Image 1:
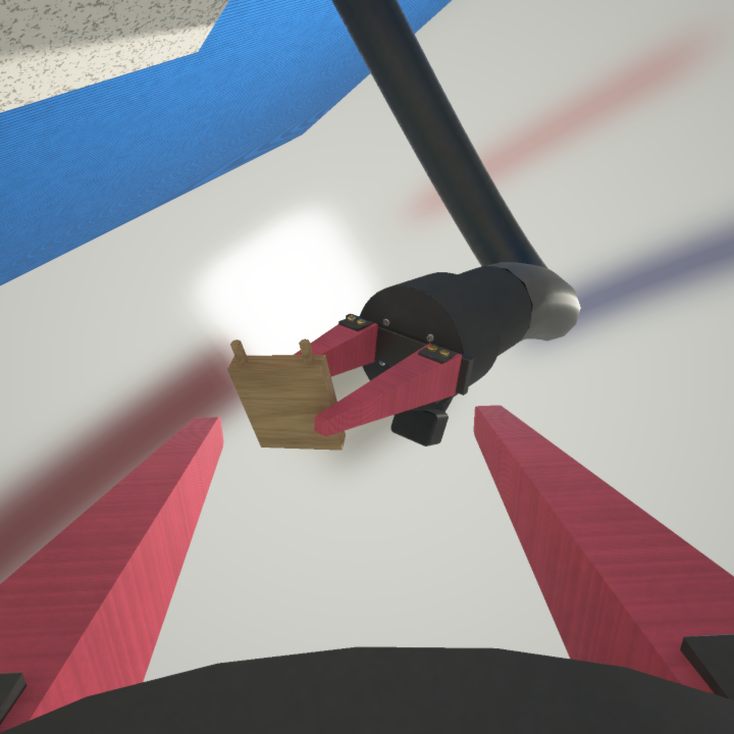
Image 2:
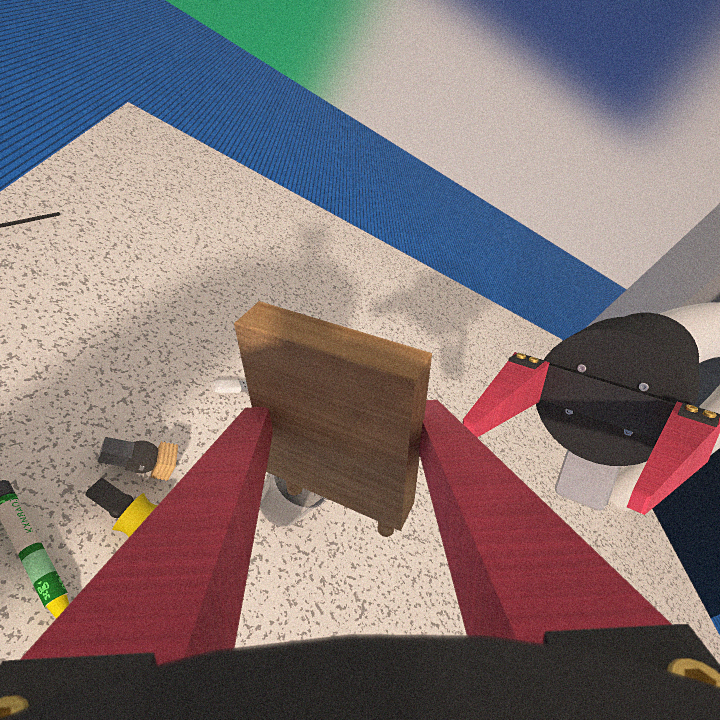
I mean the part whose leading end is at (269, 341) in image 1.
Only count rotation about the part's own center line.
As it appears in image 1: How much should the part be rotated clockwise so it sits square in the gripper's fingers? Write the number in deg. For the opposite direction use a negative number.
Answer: 30
